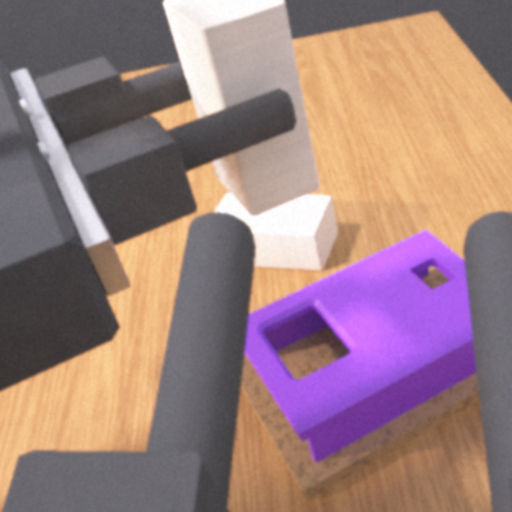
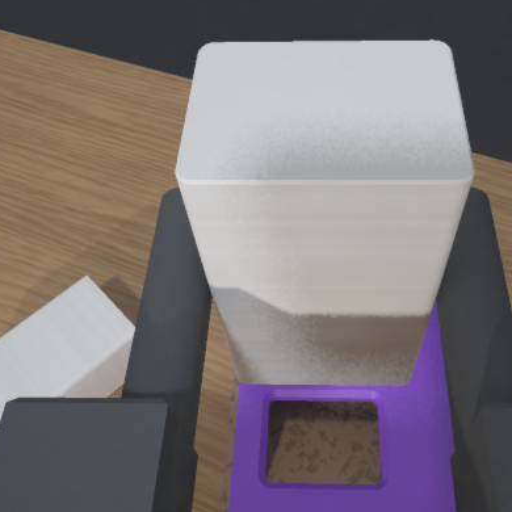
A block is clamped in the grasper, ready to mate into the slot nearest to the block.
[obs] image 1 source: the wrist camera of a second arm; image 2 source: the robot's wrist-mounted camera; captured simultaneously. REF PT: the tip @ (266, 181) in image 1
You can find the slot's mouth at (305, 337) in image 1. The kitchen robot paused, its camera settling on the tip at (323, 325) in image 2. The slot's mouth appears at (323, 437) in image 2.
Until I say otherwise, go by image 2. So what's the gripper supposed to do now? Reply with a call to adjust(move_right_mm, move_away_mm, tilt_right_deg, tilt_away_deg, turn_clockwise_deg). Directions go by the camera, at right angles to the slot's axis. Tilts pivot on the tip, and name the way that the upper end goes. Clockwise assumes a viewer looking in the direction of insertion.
adjust(0.0, 0.0, 0, 0, 0)
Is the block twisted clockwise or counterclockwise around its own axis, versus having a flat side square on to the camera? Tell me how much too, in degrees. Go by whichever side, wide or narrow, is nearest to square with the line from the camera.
0 degrees
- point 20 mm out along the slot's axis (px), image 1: (296, 302)
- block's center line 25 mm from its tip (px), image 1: (250, 117)
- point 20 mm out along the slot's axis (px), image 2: (323, 416)
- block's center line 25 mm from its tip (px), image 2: (323, 262)
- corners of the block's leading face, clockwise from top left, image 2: (245, 272), (402, 273), (412, 386), (235, 384)
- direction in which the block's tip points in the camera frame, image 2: [0.03, 0.59, 0.81]
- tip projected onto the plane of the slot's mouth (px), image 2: (323, 437)
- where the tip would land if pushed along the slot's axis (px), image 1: (305, 337)
